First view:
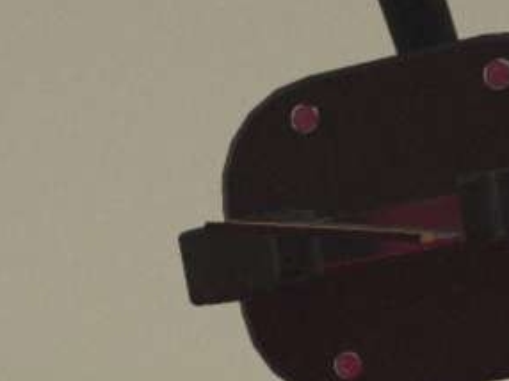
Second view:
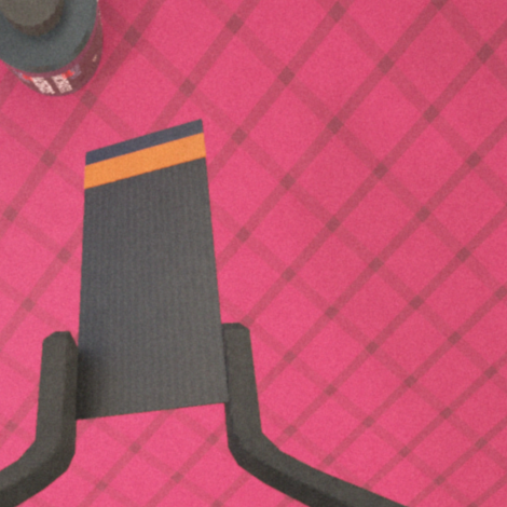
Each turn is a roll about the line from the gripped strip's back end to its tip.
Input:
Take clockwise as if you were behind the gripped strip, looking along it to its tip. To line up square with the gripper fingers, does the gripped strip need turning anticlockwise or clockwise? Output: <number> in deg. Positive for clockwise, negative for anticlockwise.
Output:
14

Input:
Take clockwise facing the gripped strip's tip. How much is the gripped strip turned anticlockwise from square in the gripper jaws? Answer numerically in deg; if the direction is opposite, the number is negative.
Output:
-14

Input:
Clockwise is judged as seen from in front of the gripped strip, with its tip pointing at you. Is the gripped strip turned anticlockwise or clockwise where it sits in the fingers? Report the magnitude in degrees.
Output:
14 degrees clockwise

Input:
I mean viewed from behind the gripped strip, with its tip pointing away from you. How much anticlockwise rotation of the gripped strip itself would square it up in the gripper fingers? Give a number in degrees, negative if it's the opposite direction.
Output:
-14
